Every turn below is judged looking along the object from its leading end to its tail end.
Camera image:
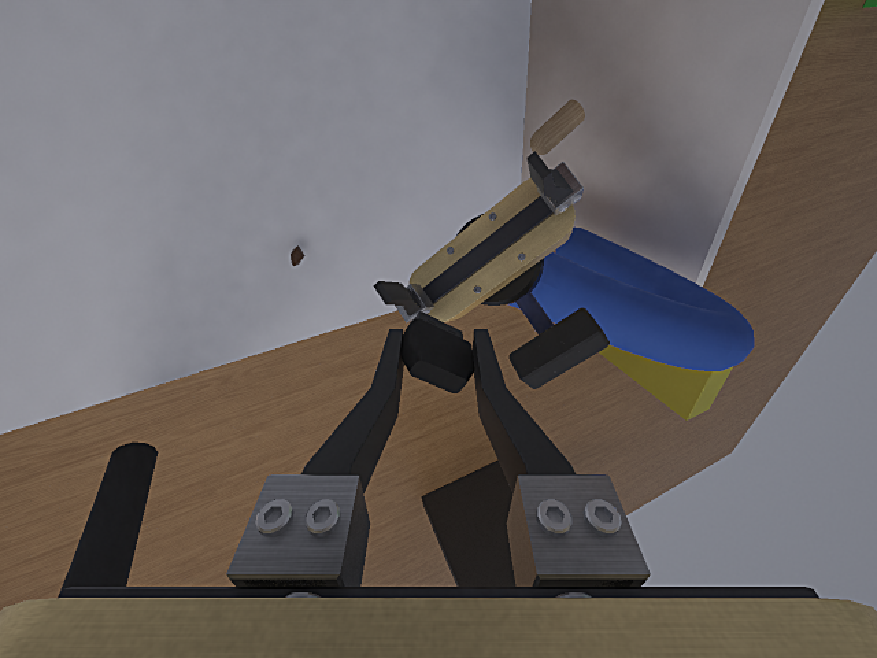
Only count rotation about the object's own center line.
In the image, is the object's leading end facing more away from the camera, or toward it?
away
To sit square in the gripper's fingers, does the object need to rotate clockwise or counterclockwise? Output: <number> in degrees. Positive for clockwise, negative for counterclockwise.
30
